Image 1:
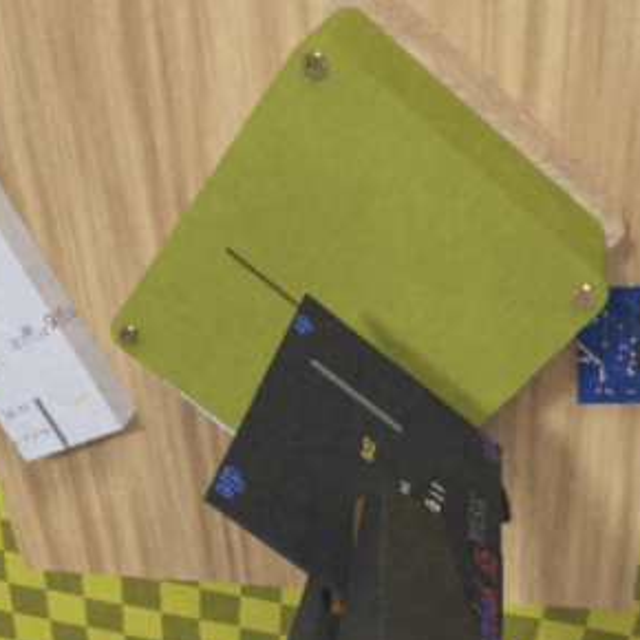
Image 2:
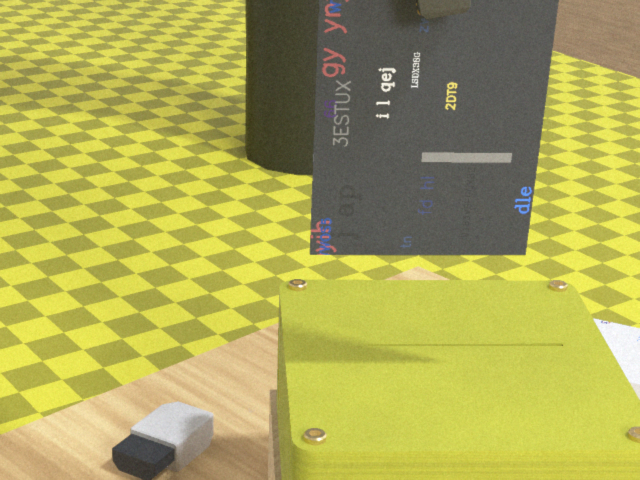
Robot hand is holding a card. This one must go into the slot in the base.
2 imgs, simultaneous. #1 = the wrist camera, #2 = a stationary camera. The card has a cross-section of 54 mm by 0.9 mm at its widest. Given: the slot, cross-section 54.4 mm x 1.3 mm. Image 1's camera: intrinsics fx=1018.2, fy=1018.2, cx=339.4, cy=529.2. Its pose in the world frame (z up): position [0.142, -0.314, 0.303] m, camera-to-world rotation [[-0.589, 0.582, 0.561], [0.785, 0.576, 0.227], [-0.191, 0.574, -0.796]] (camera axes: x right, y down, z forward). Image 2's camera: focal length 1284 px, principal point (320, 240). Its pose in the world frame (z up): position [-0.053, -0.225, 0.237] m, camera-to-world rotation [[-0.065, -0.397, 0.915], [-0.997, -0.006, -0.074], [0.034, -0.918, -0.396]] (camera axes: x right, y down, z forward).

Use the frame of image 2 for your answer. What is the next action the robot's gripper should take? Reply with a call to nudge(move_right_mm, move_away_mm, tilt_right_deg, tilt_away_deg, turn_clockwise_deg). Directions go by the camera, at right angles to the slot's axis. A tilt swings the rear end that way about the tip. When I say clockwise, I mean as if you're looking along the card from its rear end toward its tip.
nudge(14.2, 24.7, -1, 5, 0)
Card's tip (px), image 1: (405, 373)
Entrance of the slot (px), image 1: (314, 318)
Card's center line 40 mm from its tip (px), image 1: (388, 459)
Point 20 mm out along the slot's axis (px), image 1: (296, 353)
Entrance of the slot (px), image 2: (465, 344)
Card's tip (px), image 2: (418, 254)
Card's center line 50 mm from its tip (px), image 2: (434, 65)
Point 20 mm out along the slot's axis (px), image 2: (471, 279)
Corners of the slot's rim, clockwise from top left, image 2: (370, 343), (558, 343), (559, 346), (371, 346)
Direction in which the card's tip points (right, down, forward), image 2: [-0.04, 0.88, 0.48]
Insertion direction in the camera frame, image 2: [-0.03, 0.92, 0.40]
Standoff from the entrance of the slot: 36.8 mm
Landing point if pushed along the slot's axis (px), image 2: (409, 384)
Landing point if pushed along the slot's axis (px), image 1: (426, 304)
